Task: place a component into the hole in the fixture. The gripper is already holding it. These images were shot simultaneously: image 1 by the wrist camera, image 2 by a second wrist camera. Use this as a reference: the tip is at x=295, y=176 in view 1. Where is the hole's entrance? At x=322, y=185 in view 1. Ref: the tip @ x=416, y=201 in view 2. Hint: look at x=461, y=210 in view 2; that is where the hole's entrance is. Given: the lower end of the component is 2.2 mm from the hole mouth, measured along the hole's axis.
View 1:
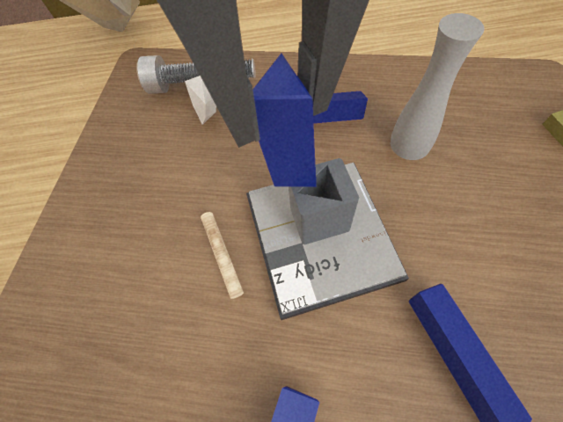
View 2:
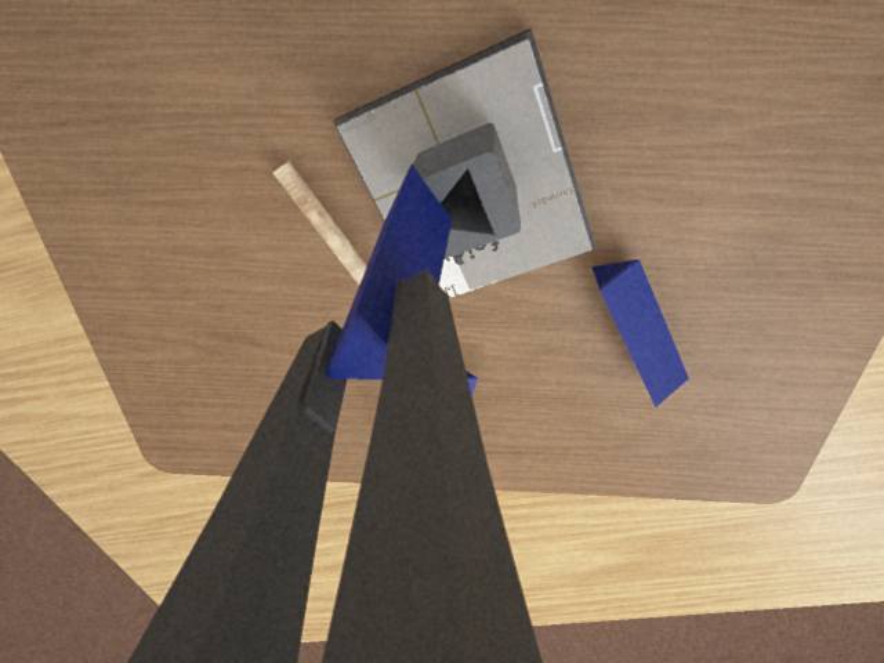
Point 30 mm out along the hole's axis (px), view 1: x=324, y=152
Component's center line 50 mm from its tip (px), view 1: x=286, y=124
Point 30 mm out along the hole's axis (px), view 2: x=456, y=247
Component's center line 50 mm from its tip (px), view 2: x=387, y=291
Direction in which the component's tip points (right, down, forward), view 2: [0.10, -0.65, 0.75]
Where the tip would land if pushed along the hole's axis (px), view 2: x=417, y=198
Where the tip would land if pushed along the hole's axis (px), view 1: x=296, y=178
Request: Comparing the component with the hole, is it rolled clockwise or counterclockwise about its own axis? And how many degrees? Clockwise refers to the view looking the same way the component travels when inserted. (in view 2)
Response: Counterclockwise, 10°
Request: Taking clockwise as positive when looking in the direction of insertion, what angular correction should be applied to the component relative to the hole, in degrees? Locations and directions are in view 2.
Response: 10°
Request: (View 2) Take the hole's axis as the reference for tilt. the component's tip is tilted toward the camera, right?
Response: yes
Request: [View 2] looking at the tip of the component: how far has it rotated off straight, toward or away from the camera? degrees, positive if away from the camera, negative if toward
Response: -8°
